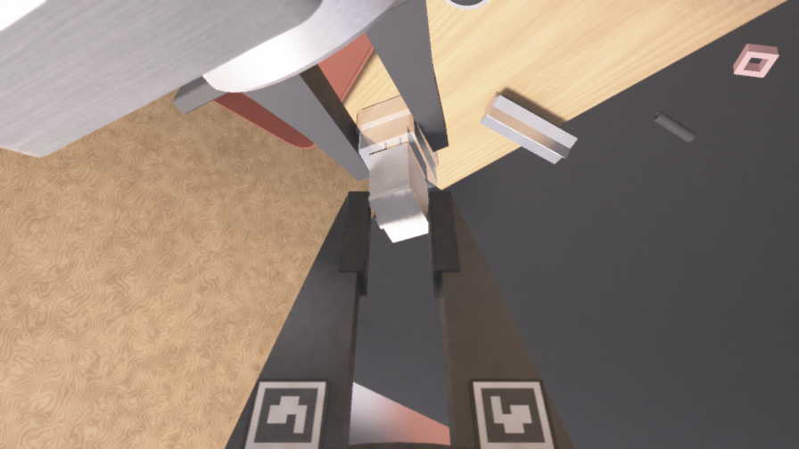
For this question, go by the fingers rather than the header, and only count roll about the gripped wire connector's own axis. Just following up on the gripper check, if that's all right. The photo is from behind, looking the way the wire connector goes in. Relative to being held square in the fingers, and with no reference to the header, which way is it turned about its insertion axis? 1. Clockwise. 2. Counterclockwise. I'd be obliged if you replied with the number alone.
2
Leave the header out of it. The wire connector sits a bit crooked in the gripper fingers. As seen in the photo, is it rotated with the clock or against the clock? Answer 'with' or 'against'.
against
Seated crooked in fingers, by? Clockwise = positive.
-22°
